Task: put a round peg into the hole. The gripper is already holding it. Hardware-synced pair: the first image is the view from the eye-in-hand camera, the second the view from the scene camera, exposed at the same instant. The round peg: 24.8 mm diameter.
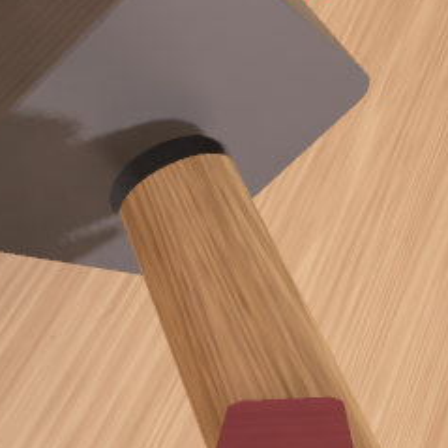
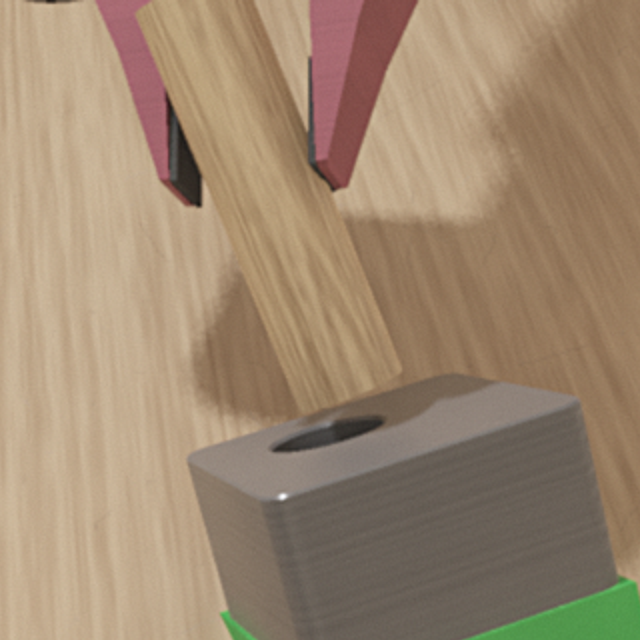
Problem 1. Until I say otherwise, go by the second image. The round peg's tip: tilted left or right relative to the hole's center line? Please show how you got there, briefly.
Tip at [351, 390]
50 mm back along its center line: [265, 180]
If it were straight, that would be at [295, 169]
The difference has a component of 32.1 px left
At about 4.58 px/mm, that's 32.1 / 4.58 = 7.0 mm
Its rear end leans asin(7.0 / 50) = 8° that way, so its tip points right
So: right

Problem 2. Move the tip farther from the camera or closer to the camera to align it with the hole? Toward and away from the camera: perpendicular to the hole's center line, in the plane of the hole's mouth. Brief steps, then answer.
The second image: tip at [351, 390], hole at [327, 433]
The first image: tip at [179, 191], hole at [172, 180]
Let g be the gap along the axis, d the offset away from the second image's camera, and s the offset to the right in the second image
s ≈ 7.6 mm
In the second image it looks 8.1 mm out along the axis: 0.98 g + 0.18 d = 8.1
In the first image it looks 0.4 mm across the axis (right is positive): -0.97 d - 0.23 s = 0.4
Solving: g = 8.7 mm, d = -2.2 mm
So: farther

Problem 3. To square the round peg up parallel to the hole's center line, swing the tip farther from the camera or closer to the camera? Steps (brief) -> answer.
If it were straight, the round peg would be seen about 81° from end-on
It's seen about 83° from end-on
Its rear end leans 83 - 81 = 2° farther from the camera, so its tip points closer to the camera
So: farther

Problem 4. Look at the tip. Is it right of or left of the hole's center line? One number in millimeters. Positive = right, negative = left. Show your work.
Tip at [351, 390], hole at [327, 433]
Gap along the axis ≈ 8.6 mm
Pushed straight in, it lands at [360, 427]
Its miss has a component of 33.4 px right
Scale that way ≈ 4.41 px/mm
Offset = 33.4 / 4.41 = 7.6 mm
So: 7.6
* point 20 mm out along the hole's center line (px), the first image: [206, 254]
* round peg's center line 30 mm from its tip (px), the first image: [241, 330]
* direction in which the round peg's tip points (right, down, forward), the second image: [0.38, 0.90, 0.20]
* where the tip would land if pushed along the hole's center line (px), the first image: [165, 160]
